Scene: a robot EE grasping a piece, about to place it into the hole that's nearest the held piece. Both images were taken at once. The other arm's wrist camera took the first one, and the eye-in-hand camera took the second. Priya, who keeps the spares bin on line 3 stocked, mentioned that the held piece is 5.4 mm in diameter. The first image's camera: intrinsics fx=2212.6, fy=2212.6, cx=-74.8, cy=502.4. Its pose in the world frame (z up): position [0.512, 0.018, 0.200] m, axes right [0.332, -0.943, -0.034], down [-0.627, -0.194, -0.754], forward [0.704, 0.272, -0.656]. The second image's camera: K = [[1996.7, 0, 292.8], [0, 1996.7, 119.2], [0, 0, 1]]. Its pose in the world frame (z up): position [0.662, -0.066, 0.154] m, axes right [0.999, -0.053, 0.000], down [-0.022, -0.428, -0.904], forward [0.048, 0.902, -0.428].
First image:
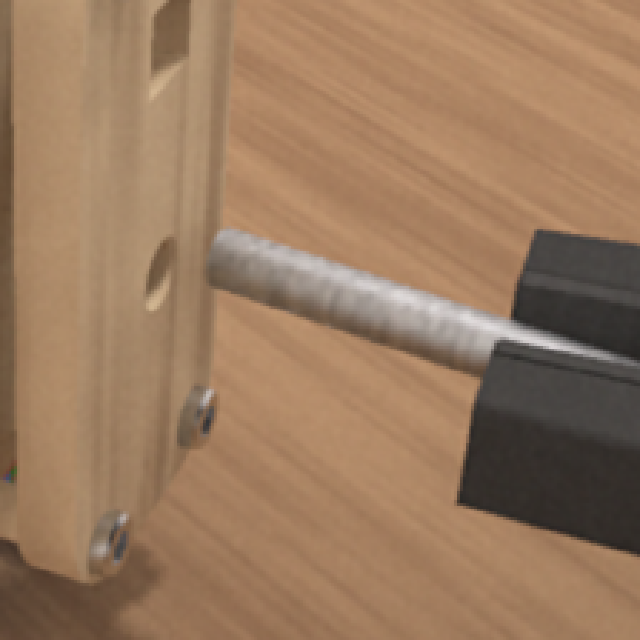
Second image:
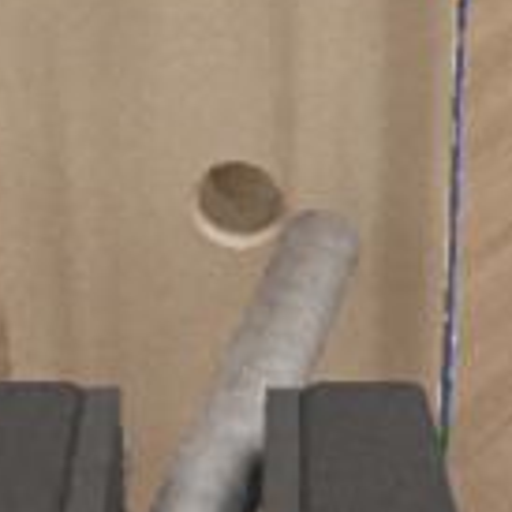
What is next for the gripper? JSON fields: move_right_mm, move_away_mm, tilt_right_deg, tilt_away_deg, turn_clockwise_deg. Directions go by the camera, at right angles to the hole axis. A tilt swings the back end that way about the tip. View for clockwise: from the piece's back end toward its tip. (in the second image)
{"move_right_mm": -6.1, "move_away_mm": 0.1, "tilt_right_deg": 7, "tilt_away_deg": -1, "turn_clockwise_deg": 0}
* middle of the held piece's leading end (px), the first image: (219, 256)
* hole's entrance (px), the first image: (160, 273)
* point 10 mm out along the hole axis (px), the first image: (270, 303)
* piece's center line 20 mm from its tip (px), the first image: (432, 328)
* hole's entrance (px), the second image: (237, 204)
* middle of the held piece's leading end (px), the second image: (321, 244)
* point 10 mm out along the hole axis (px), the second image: (217, 278)
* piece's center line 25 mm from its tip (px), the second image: (229, 454)
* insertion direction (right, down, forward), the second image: [0.10, -0.43, 0.90]
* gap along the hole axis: 0.30 cm
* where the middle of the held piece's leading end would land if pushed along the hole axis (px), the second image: (325, 223)
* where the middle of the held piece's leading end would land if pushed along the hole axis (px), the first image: (188, 248)
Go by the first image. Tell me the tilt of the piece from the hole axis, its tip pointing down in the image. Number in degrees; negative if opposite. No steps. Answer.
-4
